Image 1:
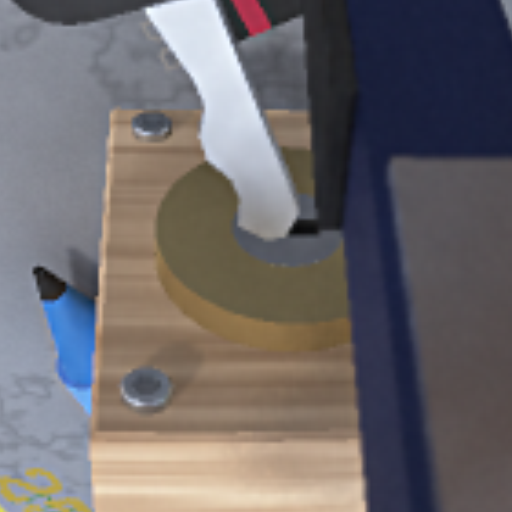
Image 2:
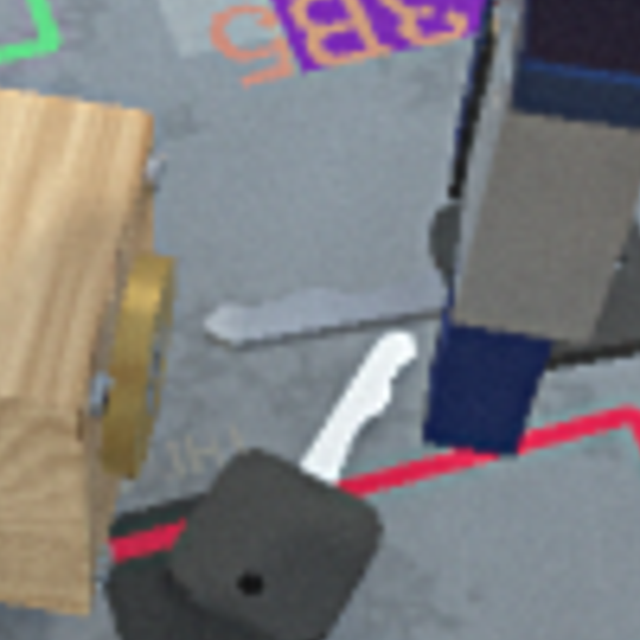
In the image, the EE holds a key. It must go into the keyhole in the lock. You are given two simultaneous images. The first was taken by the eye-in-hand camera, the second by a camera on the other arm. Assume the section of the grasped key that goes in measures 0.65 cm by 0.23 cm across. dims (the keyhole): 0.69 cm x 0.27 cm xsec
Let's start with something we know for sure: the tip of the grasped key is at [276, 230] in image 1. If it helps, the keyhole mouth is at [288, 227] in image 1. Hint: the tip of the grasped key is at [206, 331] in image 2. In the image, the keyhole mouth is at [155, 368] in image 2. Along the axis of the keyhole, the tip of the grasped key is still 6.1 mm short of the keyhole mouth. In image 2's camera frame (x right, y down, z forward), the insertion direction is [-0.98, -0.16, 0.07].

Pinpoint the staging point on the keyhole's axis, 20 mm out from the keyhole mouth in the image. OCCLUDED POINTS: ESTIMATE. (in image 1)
[302, 80]
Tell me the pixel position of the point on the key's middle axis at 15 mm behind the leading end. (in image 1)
[231, 126]
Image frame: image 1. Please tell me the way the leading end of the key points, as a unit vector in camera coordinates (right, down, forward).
[0.30, 0.80, 0.52]
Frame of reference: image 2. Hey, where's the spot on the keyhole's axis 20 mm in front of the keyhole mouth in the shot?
[307, 393]
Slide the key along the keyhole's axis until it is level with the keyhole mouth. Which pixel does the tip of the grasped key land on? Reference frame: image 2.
[159, 323]
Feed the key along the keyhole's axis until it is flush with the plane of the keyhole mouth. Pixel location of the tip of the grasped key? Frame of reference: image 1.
[272, 272]
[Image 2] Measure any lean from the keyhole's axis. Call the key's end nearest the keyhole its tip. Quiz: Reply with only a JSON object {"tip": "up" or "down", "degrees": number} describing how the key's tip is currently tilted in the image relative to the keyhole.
{"tip": "down", "degrees": 19}
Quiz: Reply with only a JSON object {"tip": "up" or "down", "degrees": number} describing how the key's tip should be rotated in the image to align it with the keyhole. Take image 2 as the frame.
{"tip": "up", "degrees": 19}
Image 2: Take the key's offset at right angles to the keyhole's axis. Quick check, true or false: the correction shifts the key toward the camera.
False
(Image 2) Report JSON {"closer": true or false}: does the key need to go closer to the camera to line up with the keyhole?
{"closer": false}
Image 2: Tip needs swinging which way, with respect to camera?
Away from the camera.
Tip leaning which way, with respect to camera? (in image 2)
Toward the camera.
